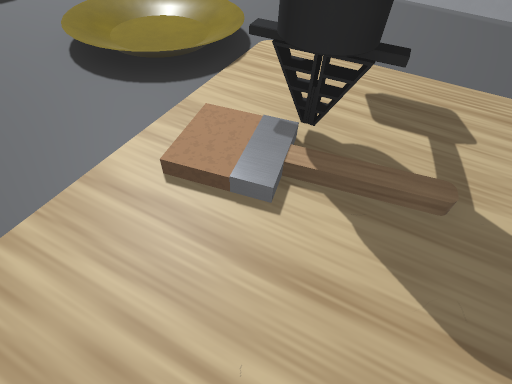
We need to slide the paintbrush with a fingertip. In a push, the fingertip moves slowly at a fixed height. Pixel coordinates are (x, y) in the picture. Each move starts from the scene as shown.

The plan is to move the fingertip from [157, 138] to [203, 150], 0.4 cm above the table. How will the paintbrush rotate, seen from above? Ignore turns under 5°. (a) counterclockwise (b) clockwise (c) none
c

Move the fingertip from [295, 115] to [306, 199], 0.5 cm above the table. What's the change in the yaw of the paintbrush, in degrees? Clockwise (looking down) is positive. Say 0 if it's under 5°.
41

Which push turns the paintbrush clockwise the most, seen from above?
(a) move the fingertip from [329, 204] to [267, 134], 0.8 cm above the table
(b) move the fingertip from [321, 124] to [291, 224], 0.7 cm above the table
(b)
